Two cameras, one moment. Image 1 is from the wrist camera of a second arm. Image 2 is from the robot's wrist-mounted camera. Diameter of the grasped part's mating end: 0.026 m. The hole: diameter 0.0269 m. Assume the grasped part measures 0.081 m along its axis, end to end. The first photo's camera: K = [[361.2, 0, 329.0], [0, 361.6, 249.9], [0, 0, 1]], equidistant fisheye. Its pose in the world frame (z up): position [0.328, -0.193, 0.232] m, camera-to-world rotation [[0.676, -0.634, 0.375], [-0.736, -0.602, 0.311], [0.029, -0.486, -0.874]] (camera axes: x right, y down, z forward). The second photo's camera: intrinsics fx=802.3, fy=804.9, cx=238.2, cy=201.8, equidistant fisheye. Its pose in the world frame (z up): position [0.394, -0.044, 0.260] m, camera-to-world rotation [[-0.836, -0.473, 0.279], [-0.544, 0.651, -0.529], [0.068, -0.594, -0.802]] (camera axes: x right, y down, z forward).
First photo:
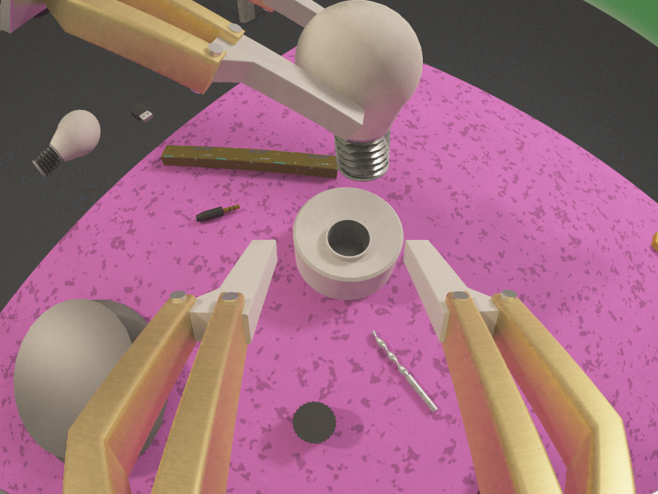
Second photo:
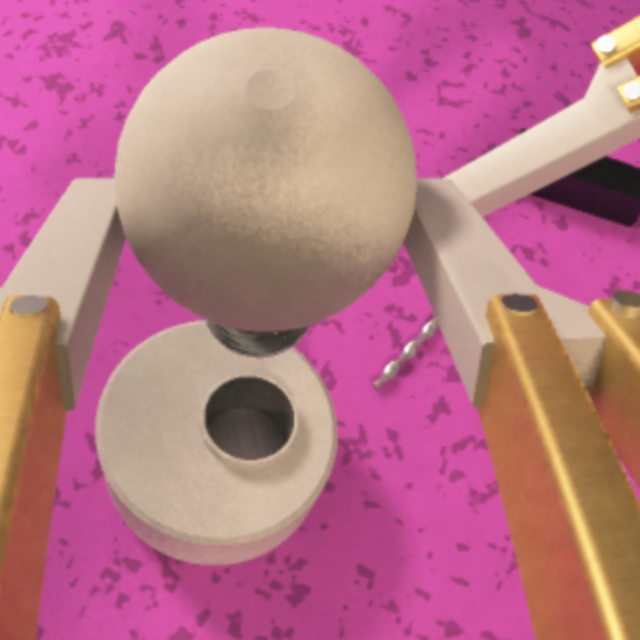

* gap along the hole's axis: 64 mm

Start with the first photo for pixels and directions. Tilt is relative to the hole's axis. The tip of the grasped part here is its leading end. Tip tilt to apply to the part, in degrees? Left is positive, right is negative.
+7.5°

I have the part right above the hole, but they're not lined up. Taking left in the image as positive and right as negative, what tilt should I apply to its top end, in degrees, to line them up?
-7.5°
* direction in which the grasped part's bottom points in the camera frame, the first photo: [0.09, 0.56, 0.82]
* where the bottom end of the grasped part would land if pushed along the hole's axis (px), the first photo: [352, 233]
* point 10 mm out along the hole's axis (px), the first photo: [349, 229]
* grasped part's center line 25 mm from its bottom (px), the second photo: [260, 260]

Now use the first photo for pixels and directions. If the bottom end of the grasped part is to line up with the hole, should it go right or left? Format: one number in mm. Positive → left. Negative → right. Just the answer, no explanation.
2

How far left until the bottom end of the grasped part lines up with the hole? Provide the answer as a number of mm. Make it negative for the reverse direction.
2
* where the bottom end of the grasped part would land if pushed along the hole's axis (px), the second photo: [238, 411]
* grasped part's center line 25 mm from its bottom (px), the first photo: [361, 123]
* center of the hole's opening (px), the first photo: [348, 237]
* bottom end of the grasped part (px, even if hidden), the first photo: [363, 165]
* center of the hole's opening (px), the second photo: [249, 417]

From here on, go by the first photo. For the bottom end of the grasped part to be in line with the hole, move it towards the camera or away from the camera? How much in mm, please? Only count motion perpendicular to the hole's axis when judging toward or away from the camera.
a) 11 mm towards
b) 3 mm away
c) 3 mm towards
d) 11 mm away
c
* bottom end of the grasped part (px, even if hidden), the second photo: [258, 306]

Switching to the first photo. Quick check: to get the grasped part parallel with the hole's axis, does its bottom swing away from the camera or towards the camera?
away

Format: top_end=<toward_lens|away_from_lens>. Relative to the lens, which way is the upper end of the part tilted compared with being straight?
top_end=away_from_lens
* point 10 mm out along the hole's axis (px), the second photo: [252, 404]

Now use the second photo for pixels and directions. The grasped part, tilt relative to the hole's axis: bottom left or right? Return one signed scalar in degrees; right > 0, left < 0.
2.4

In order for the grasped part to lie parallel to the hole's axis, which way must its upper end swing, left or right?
right
